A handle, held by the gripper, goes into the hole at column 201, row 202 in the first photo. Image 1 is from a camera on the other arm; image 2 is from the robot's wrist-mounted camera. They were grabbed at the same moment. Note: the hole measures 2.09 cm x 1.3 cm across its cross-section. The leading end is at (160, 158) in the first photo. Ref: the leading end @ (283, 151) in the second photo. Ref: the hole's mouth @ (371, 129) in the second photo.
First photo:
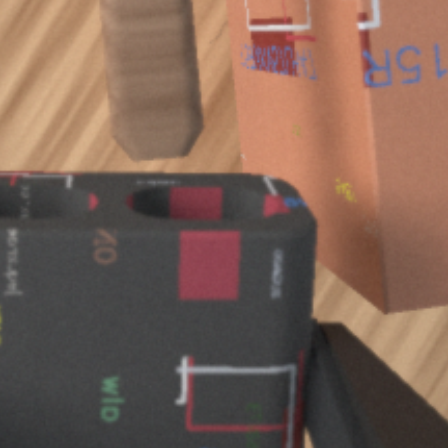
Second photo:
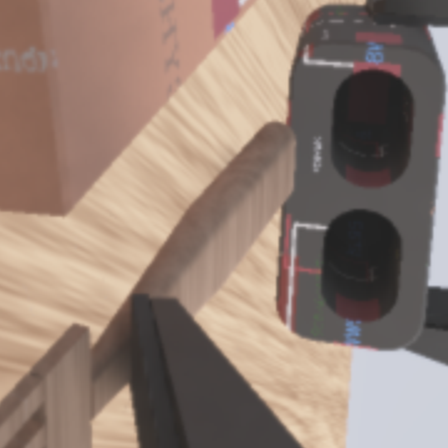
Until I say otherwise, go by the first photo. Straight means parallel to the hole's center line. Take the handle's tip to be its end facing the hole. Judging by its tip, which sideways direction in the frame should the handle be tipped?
Left

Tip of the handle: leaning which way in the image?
Right

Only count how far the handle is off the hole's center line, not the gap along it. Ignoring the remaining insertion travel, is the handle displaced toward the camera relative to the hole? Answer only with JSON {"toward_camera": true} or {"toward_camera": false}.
{"toward_camera": false}

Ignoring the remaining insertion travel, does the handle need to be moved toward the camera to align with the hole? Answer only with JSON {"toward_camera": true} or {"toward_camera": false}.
{"toward_camera": true}

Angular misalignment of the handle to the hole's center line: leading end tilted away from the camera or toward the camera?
toward

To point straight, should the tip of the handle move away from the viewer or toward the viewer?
away
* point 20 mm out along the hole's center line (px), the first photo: (206, 57)
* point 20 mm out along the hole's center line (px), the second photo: (373, 165)
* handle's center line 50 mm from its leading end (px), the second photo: (171, 289)
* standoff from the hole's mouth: 2 mm
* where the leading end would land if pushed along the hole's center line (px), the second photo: (284, 148)
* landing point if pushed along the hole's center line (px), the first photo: (159, 170)
